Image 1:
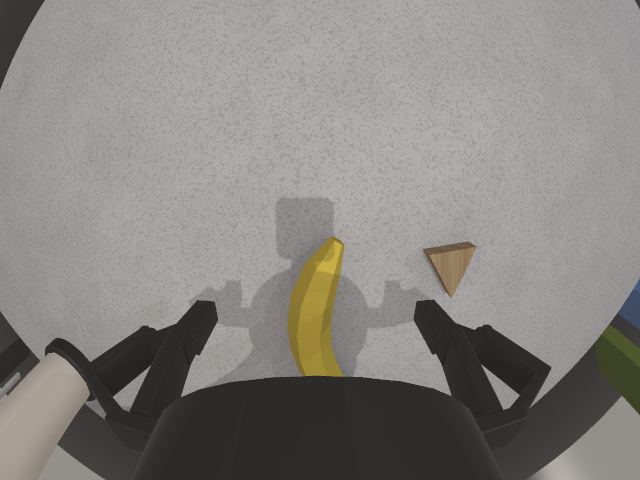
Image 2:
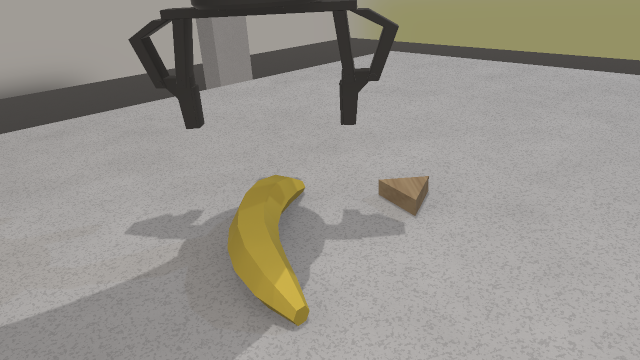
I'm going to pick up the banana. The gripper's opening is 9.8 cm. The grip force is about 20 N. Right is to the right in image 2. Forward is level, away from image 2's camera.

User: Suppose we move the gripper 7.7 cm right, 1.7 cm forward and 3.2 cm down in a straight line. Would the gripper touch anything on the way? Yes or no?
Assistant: No
